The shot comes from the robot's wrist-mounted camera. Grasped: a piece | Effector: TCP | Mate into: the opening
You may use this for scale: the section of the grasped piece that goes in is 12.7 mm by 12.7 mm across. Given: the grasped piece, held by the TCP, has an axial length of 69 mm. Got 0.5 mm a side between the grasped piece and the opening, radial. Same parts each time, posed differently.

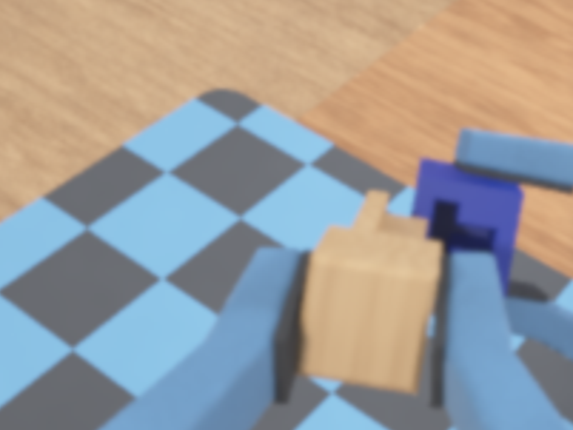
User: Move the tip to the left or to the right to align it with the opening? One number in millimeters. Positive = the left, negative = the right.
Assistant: -14

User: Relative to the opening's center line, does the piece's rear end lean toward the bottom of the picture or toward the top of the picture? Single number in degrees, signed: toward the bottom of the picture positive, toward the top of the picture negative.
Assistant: 2

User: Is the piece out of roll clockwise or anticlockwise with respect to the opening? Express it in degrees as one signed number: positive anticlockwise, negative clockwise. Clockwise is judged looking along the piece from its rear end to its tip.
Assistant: 0
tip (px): x=395, y=224
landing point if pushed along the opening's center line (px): x=395, y=223

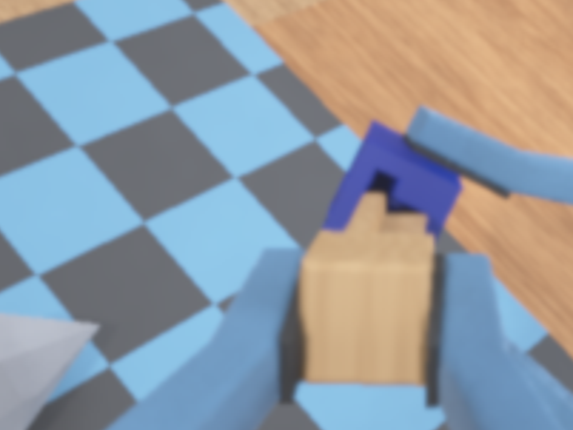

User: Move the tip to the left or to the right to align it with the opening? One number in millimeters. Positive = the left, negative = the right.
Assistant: 1

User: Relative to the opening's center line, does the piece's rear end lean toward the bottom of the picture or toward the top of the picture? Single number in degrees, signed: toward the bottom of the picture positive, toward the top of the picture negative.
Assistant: -1

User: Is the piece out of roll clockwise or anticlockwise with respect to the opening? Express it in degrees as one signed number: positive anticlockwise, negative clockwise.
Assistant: 25
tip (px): x=394, y=224
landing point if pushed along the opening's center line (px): x=395, y=218

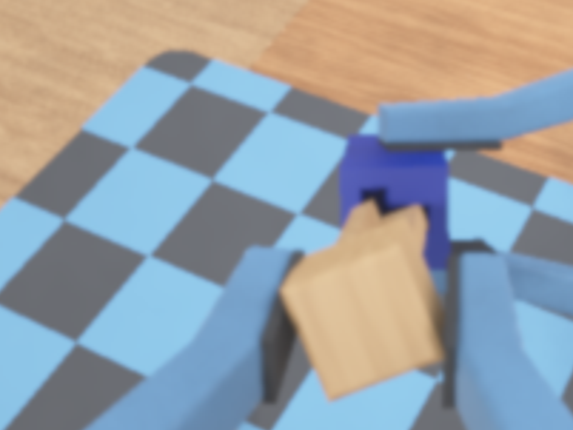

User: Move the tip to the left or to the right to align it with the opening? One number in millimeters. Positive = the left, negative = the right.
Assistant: 0

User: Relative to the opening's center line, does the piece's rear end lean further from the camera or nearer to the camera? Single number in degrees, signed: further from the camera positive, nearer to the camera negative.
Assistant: -4

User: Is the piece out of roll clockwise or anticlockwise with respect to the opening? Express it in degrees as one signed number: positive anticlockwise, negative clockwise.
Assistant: 20
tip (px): x=394, y=224
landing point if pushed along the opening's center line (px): x=394, y=220

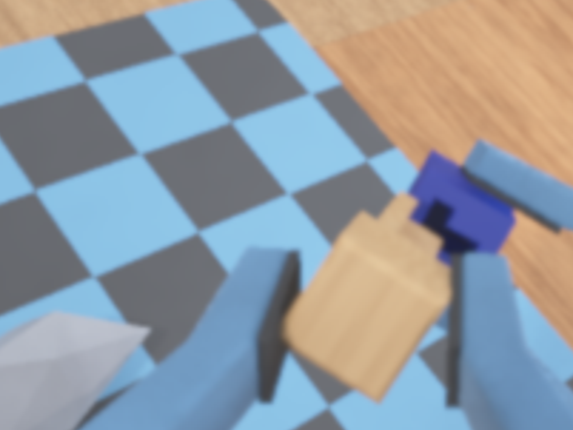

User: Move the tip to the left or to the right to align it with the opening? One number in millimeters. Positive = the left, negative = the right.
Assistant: -7

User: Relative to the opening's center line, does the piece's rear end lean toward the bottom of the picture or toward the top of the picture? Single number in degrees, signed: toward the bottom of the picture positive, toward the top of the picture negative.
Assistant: -2

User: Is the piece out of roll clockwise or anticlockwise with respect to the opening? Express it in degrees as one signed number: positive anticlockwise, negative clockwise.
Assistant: -3
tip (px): x=410, y=231
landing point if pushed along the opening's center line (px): x=413, y=220

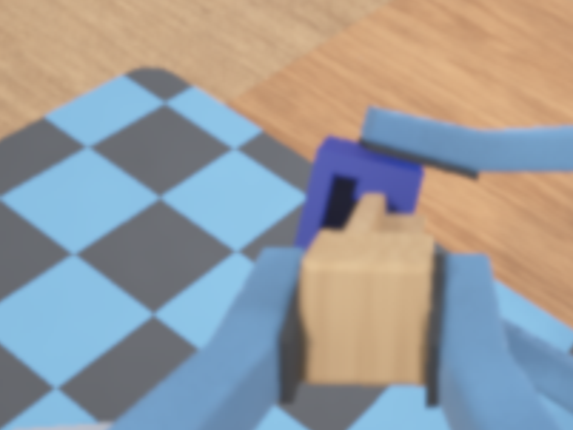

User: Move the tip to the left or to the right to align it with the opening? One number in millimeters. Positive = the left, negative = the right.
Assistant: 8

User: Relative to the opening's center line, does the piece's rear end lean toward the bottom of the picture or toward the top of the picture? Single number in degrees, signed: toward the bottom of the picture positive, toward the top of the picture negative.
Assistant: 3

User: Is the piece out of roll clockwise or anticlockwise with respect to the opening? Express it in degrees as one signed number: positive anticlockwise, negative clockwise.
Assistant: 12
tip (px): x=394, y=224
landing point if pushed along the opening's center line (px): x=394, y=223
